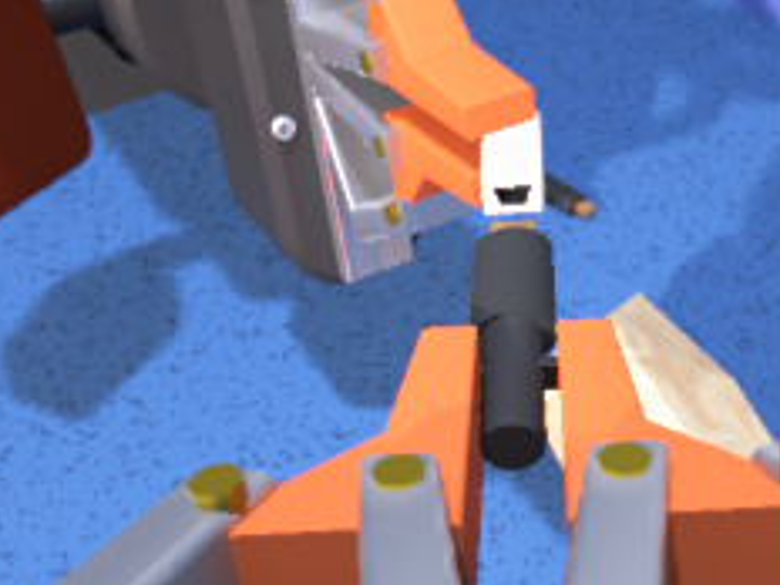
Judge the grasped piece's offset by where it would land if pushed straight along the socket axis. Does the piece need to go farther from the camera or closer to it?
Farther from the camera, by 10.4 mm.
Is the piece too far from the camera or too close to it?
Too close to the camera, by 10.4 mm.
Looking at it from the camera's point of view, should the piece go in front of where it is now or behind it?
behind
